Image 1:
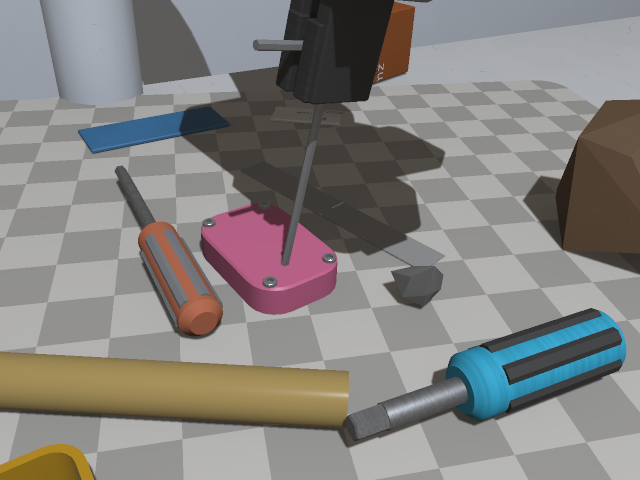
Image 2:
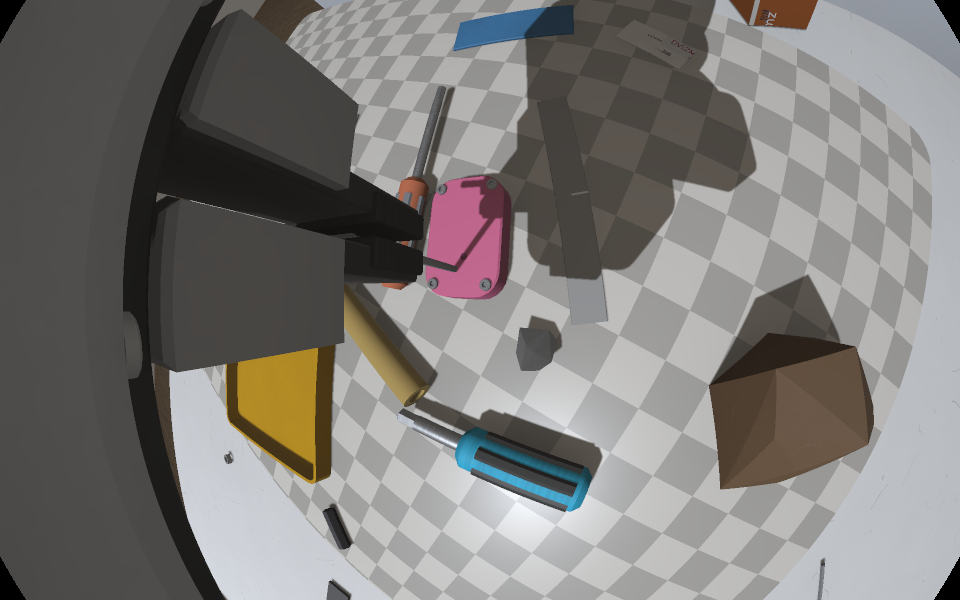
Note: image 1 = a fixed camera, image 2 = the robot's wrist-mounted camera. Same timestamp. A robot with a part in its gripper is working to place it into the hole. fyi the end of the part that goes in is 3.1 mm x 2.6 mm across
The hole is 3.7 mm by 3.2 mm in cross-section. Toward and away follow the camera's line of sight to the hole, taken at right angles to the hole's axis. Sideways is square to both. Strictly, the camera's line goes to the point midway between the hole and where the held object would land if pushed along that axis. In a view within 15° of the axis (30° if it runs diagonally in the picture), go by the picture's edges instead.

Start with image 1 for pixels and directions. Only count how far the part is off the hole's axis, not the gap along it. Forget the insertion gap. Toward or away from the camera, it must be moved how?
Away from the camera

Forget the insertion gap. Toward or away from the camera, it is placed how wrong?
Too much toward the camera

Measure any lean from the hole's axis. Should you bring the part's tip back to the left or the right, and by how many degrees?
The right, 10°

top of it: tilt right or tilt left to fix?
left

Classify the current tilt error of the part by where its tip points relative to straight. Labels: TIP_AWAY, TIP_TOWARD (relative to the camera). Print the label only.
TIP_TOWARD

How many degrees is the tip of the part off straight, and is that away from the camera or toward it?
2°, toward the camera
